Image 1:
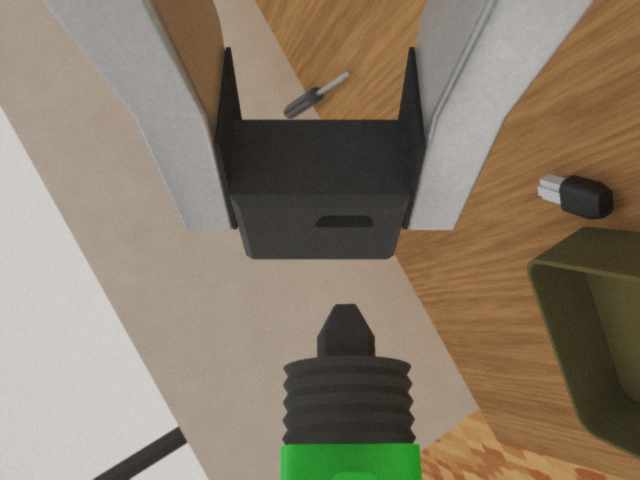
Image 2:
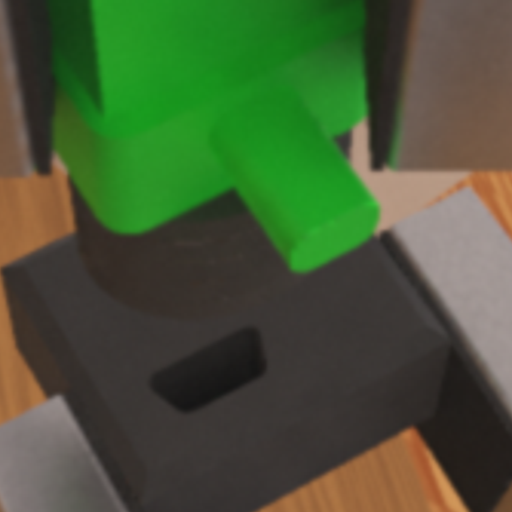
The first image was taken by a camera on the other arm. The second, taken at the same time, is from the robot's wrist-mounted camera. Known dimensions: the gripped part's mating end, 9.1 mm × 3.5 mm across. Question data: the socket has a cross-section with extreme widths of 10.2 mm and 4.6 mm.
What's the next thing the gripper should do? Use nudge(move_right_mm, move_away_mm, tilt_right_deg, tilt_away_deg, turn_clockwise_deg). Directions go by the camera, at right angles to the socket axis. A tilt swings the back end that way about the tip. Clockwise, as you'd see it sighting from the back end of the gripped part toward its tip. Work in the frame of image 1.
nudge(0.2, 0.0, 0, 0, 0)

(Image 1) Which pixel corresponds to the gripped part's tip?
(345, 305)

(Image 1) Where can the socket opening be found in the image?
(345, 221)

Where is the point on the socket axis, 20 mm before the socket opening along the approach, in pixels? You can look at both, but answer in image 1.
(347, 337)

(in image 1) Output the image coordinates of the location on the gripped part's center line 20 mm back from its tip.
(348, 437)

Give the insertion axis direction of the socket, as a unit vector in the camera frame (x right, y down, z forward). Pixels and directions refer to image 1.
[0.00, -0.91, 0.42]

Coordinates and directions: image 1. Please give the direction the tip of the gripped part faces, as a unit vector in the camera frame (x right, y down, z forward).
[-0.01, -0.91, 0.42]

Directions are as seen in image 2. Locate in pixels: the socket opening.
(213, 372)

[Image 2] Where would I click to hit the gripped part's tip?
(213, 280)

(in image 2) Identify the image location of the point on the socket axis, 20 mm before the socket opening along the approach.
(211, 245)

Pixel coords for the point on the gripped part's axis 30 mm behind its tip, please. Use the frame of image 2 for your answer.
(207, 35)

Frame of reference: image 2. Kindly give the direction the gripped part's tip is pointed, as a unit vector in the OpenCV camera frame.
[0.01, 0.49, 0.87]

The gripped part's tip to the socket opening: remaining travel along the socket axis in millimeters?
14.7 mm

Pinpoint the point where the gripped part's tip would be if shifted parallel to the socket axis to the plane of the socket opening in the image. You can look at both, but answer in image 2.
(214, 370)

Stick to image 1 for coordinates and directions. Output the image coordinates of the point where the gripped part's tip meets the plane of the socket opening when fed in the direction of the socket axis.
(343, 221)

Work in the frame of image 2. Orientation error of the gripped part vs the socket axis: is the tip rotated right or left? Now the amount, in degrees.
Right, 0.4°
